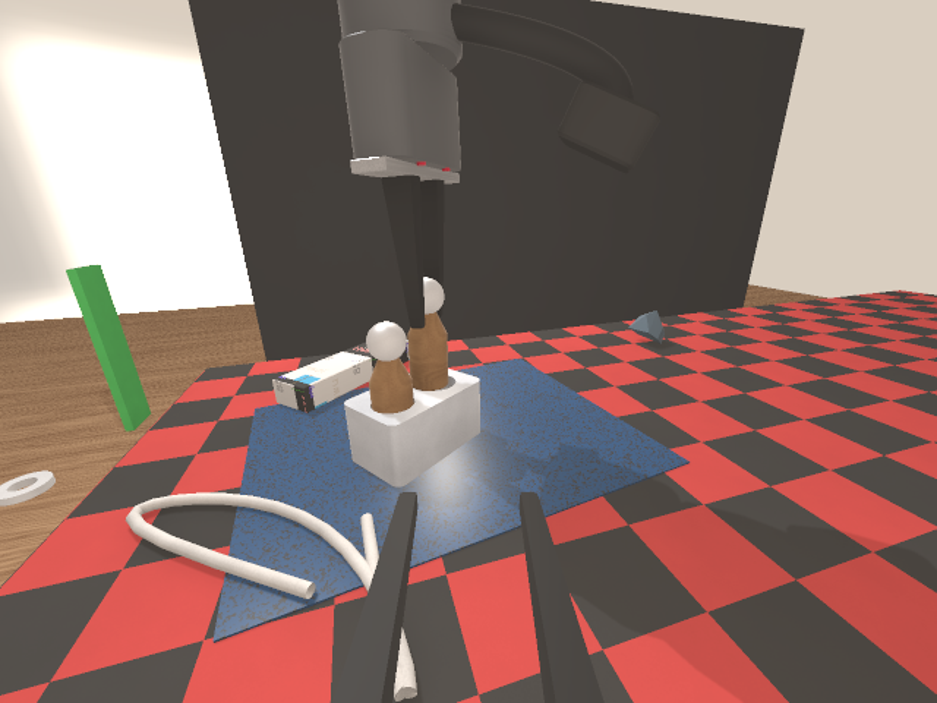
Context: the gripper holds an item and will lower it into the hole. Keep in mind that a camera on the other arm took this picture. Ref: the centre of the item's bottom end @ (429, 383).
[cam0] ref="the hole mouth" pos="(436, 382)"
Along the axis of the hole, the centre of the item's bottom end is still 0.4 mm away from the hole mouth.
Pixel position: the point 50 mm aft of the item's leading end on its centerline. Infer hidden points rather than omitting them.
(426, 312)

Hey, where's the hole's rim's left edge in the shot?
(416, 383)

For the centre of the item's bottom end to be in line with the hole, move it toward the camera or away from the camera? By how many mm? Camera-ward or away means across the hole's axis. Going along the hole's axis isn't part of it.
Unclear from this view: somewhere between 2.0 mm toward and 9.0 mm away. A closer look or another angle would help.

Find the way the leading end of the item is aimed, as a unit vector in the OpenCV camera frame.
[0.00, 0.94, 0.33]

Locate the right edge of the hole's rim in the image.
(455, 380)

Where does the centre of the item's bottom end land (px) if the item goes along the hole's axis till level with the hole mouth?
(429, 383)

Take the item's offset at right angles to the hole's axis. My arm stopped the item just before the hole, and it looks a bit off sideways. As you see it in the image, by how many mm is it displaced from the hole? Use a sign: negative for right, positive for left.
+4.5 mm

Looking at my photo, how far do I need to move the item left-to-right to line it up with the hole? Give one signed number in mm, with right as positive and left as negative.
+4.5 mm

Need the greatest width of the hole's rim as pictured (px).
39 px

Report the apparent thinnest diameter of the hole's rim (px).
16 px

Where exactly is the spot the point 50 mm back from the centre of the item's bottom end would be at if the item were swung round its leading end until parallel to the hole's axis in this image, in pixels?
(425, 312)

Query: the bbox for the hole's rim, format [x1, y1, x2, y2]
[416, 374, 455, 390]
